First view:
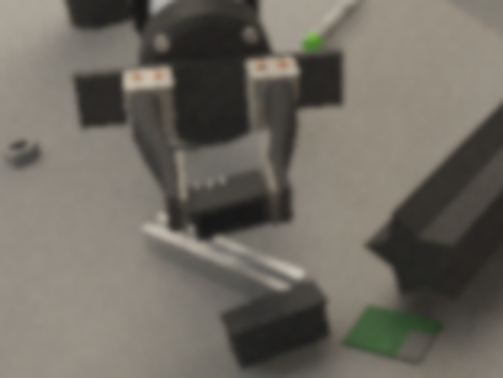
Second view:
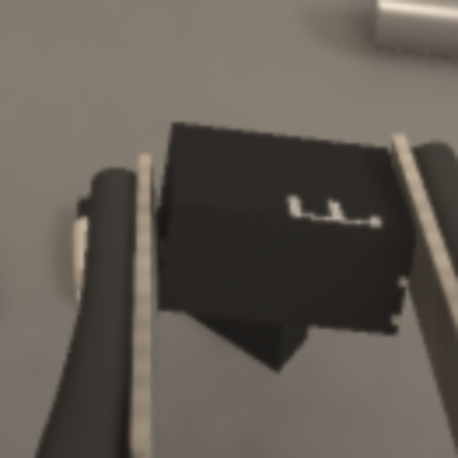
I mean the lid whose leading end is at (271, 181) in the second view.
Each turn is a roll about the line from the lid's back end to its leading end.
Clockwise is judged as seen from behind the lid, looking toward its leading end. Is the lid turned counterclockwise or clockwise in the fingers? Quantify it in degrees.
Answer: clockwise, 12.2°
